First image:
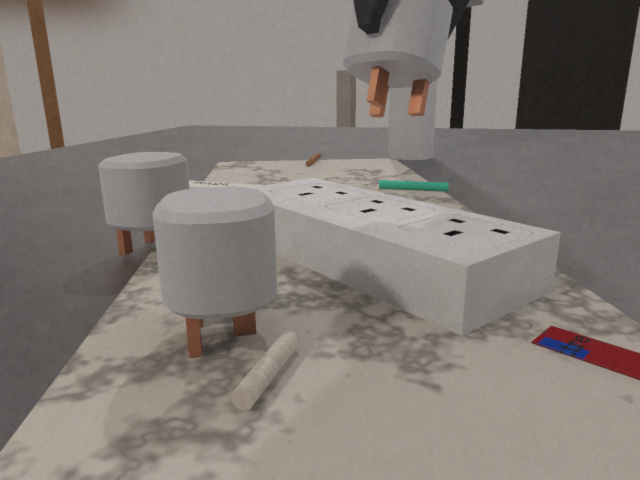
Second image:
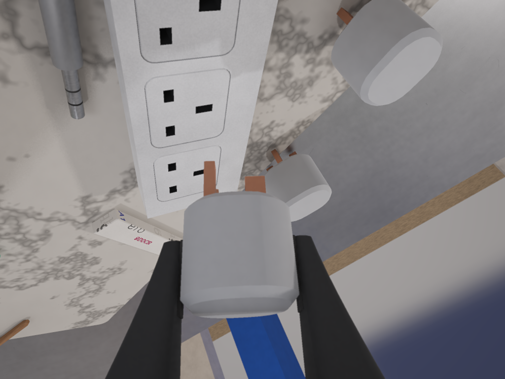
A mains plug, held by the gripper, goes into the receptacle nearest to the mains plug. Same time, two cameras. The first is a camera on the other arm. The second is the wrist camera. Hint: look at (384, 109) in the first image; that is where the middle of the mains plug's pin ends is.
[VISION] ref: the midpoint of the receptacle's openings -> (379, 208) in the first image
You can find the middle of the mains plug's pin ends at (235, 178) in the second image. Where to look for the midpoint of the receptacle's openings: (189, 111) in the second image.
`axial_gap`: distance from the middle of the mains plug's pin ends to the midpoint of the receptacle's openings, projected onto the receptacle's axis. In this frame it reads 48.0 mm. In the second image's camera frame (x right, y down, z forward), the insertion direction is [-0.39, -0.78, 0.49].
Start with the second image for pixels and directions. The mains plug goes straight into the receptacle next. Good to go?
Not yet. Tilt the mains plug's back end 20° to the right, pivoting on its tip. Turn it 9° clockwise, as seen from its back end. Move the mains plug 6.3 mm to the left and 4.2 mm away from the viewer. Then slide it straight in.
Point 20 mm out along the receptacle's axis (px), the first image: (380, 168)
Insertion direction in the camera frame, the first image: [0.01, 0.95, 0.30]
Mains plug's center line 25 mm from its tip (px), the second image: (238, 237)
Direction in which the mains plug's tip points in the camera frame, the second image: [-0.05, -0.88, 0.48]
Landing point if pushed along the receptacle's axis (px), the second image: (198, 100)
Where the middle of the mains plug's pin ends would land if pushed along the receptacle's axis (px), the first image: (381, 211)

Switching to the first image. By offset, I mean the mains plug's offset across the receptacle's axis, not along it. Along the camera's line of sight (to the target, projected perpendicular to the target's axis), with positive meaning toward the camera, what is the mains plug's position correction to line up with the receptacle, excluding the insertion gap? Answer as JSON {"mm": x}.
{"mm": -7.4}

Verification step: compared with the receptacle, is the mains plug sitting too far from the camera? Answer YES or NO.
NO
